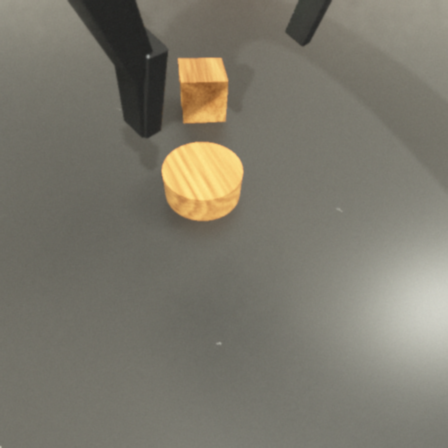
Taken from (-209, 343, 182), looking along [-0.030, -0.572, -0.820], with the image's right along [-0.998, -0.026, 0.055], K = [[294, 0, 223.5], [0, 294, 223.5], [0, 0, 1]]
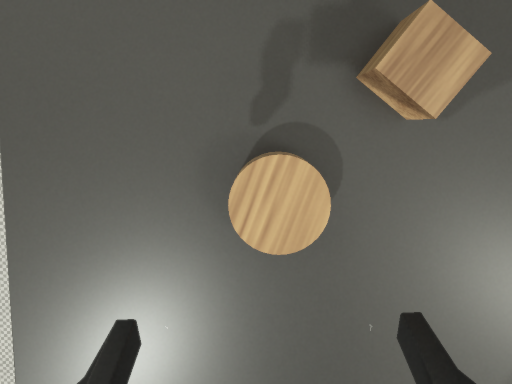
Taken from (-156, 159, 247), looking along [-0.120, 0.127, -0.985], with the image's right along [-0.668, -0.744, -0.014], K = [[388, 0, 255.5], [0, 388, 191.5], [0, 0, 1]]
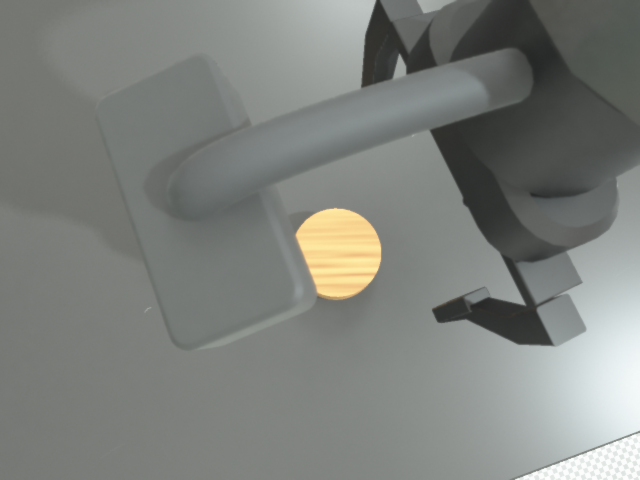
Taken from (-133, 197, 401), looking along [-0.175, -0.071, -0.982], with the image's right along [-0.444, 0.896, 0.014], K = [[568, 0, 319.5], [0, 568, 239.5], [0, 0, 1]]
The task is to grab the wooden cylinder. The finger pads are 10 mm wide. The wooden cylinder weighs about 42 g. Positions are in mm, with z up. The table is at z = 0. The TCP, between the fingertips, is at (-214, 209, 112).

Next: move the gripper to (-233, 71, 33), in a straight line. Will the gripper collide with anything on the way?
No.

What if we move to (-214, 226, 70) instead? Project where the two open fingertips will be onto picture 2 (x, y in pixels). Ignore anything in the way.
(141, 308) and (340, 303)

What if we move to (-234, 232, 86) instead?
(151, 361) and (365, 356)

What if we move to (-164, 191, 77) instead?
(113, 189) and (333, 182)

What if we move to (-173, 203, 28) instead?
(141, 200) and (311, 195)
